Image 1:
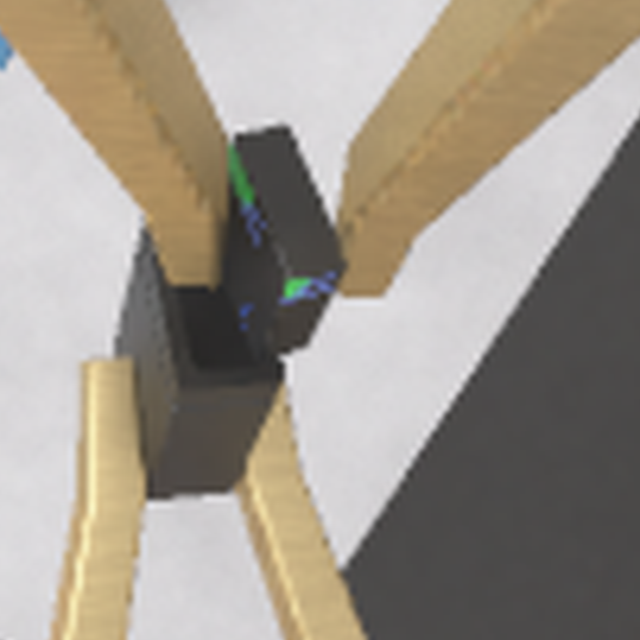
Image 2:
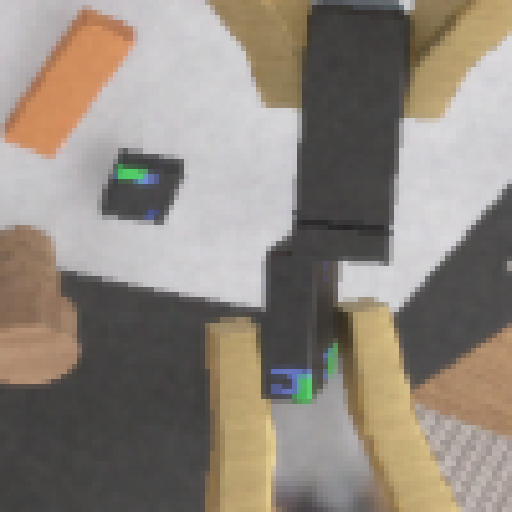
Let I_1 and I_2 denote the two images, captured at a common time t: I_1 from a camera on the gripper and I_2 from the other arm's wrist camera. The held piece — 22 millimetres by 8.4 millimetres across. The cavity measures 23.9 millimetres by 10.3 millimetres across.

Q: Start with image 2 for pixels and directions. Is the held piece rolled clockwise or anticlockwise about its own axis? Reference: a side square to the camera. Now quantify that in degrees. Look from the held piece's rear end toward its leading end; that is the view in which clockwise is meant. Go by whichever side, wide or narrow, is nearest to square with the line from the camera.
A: 12° anticlockwise

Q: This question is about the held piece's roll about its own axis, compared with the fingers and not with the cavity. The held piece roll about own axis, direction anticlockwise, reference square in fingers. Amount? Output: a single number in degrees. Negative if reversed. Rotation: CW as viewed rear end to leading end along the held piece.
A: 25

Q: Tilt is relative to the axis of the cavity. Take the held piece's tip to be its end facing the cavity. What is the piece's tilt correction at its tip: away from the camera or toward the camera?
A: The tip needs 4° toward the camera.

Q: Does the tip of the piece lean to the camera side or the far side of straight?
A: It leans to the far side, by 4°.

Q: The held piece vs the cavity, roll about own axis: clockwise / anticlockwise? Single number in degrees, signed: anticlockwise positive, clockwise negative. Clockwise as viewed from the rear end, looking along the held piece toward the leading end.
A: 10
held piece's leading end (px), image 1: (255, 287)
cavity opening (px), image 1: (213, 295)
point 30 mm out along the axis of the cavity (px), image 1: (256, 169)
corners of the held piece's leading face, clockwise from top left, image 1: (200, 228), (254, 215), (311, 348), (255, 363)
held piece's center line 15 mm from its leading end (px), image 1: (275, 235)
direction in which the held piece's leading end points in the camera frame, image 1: [-0.27, 0.45, 0.85]
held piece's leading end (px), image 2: (304, 240)
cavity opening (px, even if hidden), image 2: (341, 237)
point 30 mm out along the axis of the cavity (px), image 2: (328, 405)
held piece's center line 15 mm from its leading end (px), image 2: (302, 328)
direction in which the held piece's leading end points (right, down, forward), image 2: [0.05, -1.00, -0.06]
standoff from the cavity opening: 1.0 mm
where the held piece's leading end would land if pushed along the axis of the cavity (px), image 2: (305, 234)
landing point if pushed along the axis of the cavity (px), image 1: (253, 291)
